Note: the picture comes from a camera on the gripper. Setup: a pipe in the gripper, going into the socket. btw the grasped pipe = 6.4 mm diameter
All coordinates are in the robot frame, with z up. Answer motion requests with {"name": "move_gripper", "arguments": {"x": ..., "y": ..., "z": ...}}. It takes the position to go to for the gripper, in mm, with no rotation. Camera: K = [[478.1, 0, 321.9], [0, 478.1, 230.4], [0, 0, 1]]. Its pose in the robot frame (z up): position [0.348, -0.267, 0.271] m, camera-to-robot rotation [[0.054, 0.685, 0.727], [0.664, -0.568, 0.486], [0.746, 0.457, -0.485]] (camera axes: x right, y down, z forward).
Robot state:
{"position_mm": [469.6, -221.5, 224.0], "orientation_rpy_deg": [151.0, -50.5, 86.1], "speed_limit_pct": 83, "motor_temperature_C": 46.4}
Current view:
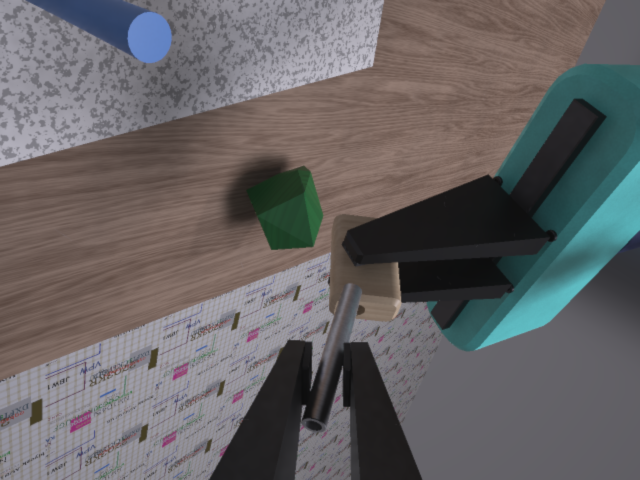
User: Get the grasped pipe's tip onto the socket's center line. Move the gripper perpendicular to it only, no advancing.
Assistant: {"name": "move_gripper", "arguments": {"x": 484.2, "y": -220.9, "z": 224.8}}
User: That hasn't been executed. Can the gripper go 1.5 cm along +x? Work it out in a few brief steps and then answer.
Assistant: Now at [469.6, -221.5, 224.0]
Move by [15.0, 0.0, 0.0]
x: 469.6 + 15.0 = 484.6
y: -221.5 + 0.0 = -221.5
z: 224.0 + 0.0 = 224.0
So: {"name": "move_gripper", "arguments": {"x": 484.6, "y": -221.5, "z": 224.0}}
